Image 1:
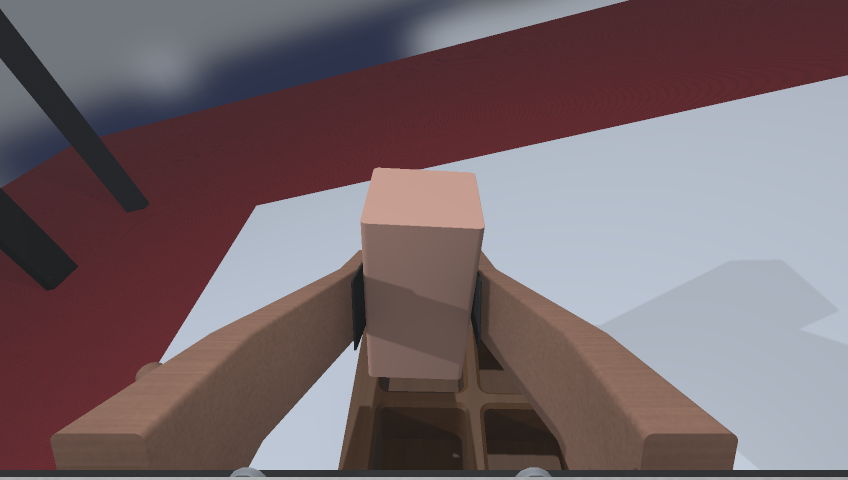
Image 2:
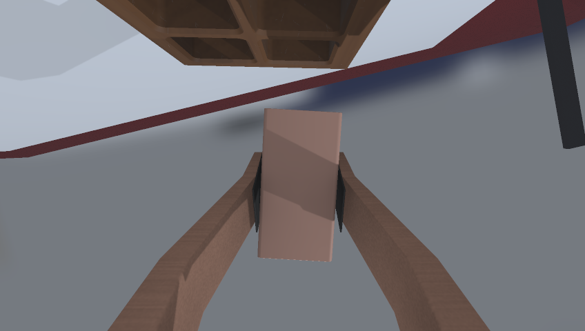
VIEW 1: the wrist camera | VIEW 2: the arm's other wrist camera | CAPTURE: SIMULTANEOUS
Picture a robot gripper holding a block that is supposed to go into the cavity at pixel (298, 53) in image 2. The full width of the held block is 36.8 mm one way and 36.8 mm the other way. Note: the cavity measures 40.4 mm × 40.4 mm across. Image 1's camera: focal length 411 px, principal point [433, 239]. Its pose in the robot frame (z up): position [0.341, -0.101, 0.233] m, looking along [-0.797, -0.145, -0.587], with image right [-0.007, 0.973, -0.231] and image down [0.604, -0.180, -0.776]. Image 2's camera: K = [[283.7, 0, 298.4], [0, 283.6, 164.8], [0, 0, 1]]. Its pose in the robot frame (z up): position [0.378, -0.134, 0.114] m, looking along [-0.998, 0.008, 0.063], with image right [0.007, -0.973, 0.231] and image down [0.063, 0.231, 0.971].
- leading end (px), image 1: [416, 341]
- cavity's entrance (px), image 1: [424, 354]
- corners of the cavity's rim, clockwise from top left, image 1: [389, 324], [460, 326], [464, 389], [381, 388]
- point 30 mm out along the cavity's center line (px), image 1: [424, 316]
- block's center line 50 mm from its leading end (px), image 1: [421, 248]
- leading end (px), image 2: [302, 113]
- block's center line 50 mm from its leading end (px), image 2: [297, 206]
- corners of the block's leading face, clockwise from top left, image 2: [263, 107], [342, 112], [333, 118], [271, 114]
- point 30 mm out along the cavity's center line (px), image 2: [297, 104]
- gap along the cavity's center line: 38 mm
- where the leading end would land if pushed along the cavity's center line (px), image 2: [304, 40]
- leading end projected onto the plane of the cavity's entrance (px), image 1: [416, 392]
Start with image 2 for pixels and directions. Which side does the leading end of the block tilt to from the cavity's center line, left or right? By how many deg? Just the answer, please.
right, 2.1 deg
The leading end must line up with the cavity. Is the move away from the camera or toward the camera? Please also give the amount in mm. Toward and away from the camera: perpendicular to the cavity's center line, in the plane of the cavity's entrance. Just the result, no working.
away, 22 mm
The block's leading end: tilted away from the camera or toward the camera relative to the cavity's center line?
toward
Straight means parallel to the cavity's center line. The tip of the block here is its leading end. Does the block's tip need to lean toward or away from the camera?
It needs to lean away from the camera.
